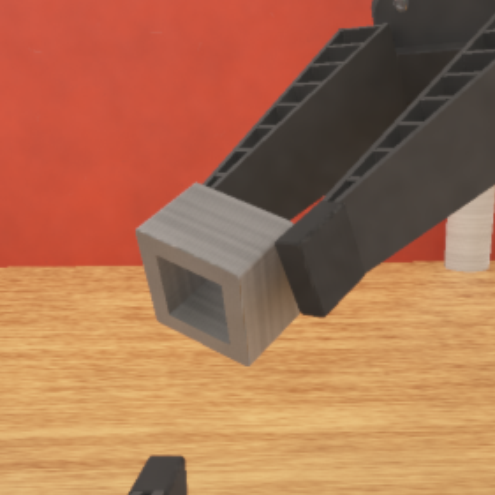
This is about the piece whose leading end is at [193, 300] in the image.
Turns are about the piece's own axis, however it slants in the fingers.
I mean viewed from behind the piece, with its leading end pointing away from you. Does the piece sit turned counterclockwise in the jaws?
yes
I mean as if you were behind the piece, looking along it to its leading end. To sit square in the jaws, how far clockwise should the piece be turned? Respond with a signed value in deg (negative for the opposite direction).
+19.6
